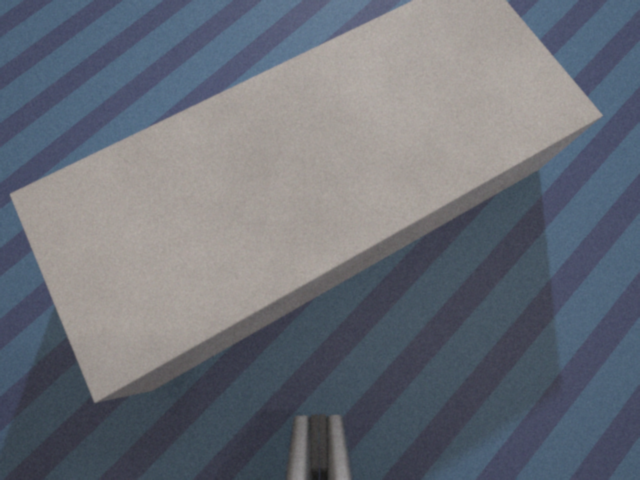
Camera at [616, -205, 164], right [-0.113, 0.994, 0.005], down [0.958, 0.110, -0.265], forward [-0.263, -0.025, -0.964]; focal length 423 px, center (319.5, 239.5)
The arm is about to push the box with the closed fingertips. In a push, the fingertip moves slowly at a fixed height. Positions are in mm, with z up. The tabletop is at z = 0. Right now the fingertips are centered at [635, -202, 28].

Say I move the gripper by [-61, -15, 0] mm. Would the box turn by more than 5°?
Yes.

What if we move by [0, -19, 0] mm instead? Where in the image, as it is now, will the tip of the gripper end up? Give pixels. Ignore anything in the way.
[254, 415]
